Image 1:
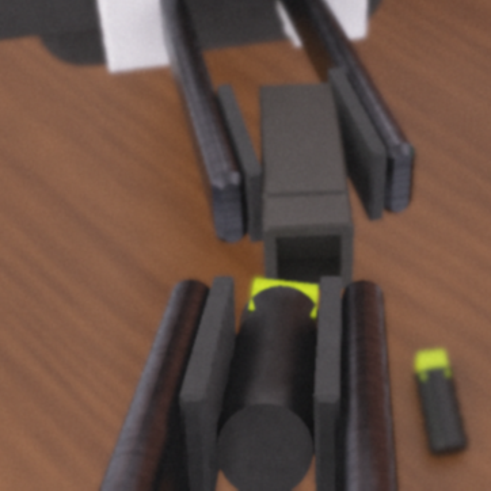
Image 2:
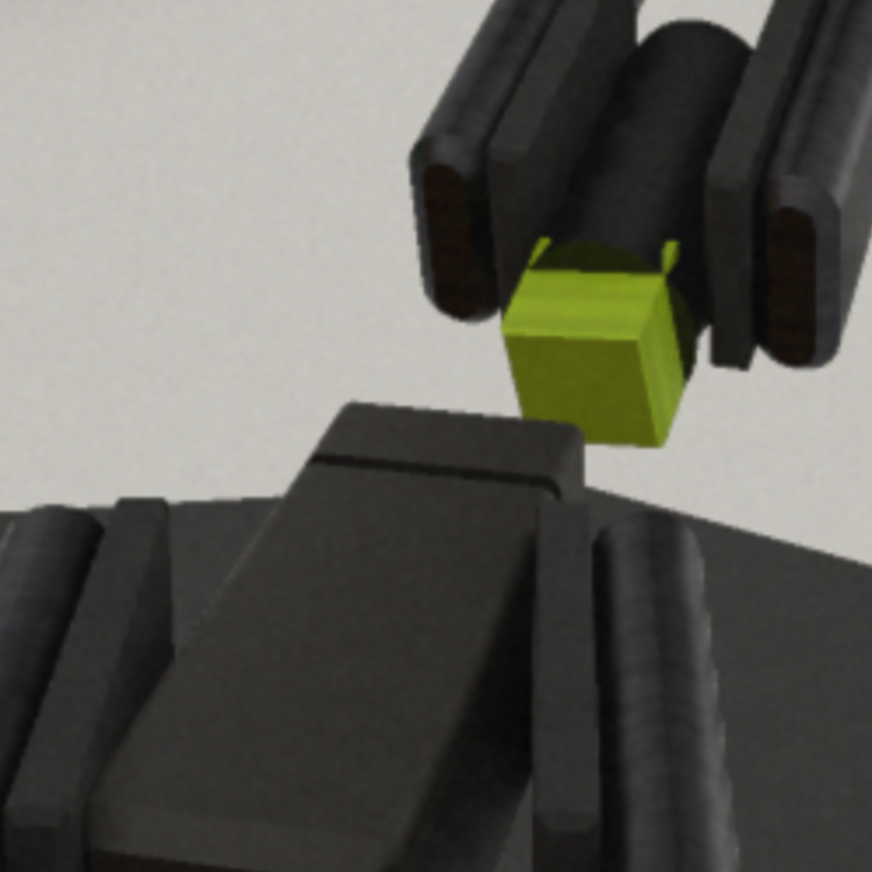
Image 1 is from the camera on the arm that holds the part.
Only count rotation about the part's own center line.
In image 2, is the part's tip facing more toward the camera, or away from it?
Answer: Toward
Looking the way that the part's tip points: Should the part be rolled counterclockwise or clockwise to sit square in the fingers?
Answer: Counterclockwise
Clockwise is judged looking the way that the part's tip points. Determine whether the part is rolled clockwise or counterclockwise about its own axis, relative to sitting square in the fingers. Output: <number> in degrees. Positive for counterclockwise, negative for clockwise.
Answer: -7
